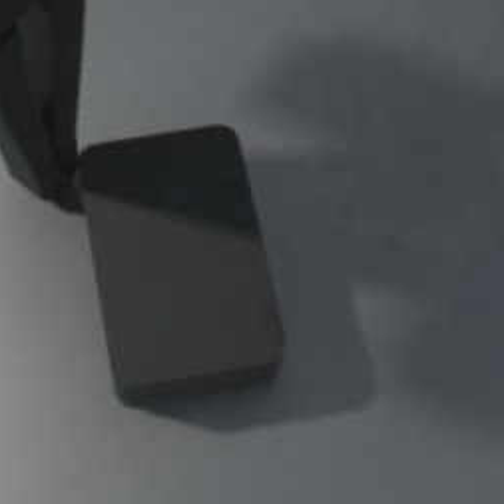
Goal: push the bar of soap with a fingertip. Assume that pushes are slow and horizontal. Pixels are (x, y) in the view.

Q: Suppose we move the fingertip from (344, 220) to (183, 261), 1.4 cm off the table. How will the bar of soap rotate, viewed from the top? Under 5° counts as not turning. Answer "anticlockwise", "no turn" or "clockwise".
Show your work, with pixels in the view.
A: In the view, it goes mostly left.
The center of mass is at (177, 263).
The push's line passes through the center of mass.
Pushing left, through the center of mass, slides it with almost no turn.
Answer: no turn
